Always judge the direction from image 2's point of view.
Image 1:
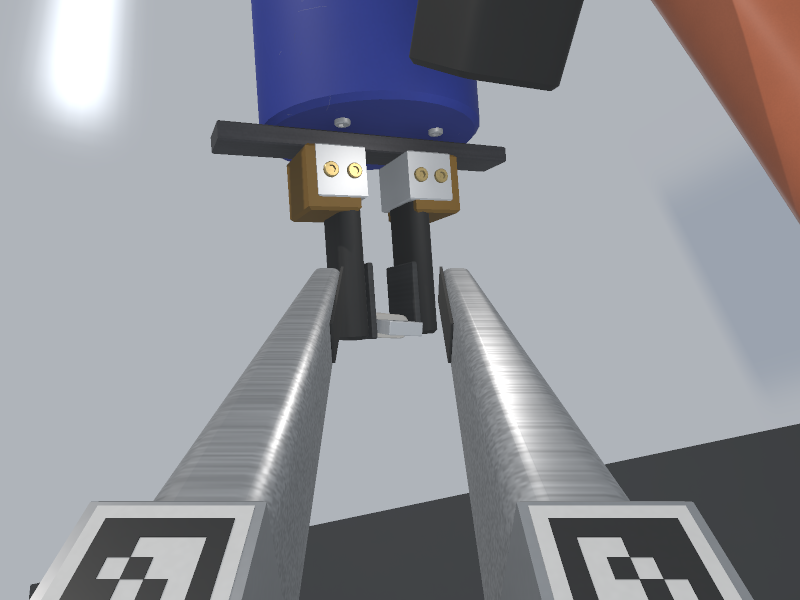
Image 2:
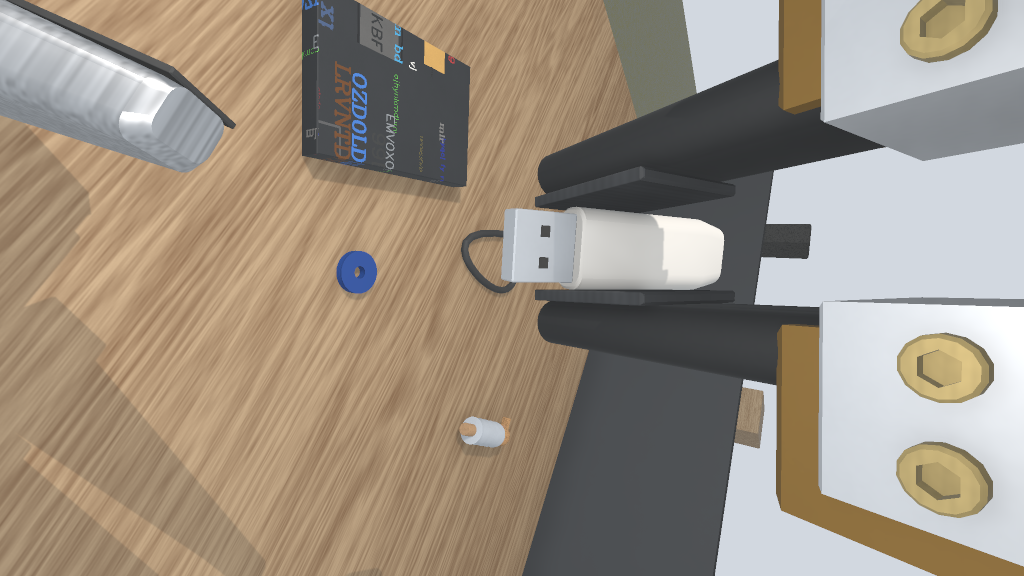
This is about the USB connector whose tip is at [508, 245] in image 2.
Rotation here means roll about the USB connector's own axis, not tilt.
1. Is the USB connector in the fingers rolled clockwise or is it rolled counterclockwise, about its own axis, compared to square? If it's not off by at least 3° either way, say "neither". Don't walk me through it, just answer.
clockwise
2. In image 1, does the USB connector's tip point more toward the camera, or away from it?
toward
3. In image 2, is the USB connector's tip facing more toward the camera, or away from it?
toward
